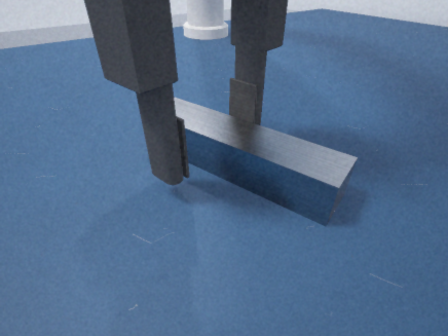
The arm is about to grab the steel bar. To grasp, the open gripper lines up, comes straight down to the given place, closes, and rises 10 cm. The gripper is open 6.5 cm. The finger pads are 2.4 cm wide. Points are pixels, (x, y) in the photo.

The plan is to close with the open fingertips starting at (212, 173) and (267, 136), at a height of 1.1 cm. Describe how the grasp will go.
It's held firmly, and lifts cleanly.
